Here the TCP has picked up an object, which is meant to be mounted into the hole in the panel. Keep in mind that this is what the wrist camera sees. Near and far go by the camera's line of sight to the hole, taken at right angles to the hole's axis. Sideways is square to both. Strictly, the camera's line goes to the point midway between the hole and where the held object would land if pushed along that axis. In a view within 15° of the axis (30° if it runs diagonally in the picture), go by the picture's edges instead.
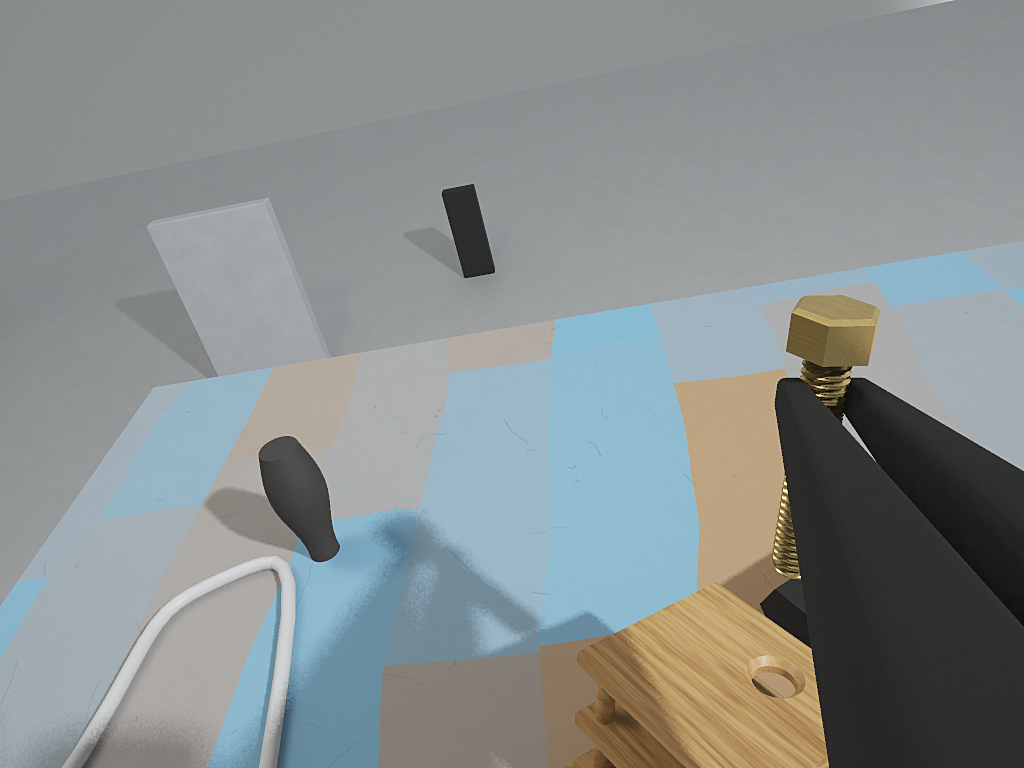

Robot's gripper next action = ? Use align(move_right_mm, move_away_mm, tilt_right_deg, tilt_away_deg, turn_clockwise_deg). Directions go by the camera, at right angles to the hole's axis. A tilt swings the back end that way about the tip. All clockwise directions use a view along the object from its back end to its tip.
align(0.1, -0.2, 0, 1, 0)
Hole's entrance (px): (774, 676)
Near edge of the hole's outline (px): (772, 691)
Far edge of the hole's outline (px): (777, 661)
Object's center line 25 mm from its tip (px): (808, 472)
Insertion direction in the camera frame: [0.00, 0.91, 0.42]
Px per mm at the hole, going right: 4.4
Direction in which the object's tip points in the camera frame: [0.00, 0.90, 0.43]
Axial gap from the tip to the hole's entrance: 32.4 mm
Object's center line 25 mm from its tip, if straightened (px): (808, 472)
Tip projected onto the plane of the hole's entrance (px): (774, 675)
